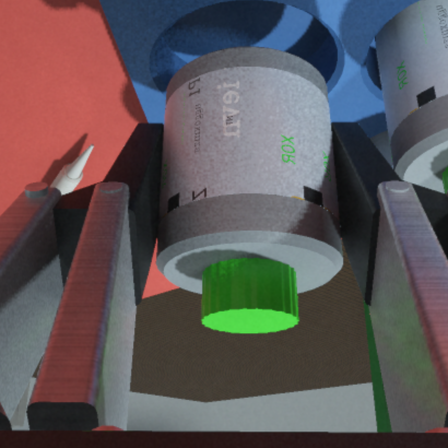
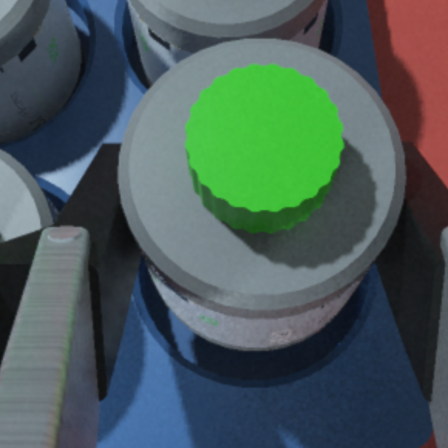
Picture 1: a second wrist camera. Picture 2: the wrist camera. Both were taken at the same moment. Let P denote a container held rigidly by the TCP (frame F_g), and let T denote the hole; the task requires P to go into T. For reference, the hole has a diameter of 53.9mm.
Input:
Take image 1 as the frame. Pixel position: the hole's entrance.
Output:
(246, 69)
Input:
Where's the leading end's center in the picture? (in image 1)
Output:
(246, 94)
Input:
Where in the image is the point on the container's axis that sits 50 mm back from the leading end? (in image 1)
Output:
(248, 255)
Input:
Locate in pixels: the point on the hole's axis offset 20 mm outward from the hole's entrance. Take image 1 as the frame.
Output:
(247, 126)
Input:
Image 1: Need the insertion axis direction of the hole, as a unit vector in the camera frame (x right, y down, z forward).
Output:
[0.01, -0.88, 0.47]
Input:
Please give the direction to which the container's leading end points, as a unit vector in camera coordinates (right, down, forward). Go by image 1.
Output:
[0.01, -0.88, 0.47]
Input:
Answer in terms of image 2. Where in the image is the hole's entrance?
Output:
(253, 261)
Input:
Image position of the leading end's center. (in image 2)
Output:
(254, 246)
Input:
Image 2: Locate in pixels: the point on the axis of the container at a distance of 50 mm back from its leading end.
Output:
(260, 173)
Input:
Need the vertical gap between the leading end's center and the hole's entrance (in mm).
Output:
7.6 mm
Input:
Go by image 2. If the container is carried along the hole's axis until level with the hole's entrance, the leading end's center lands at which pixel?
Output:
(253, 254)
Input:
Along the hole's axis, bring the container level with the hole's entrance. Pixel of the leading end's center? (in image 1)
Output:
(246, 73)
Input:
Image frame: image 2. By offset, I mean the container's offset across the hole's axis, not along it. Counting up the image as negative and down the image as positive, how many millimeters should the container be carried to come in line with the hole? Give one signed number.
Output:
+1.5 mm
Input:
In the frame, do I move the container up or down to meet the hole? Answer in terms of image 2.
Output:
down
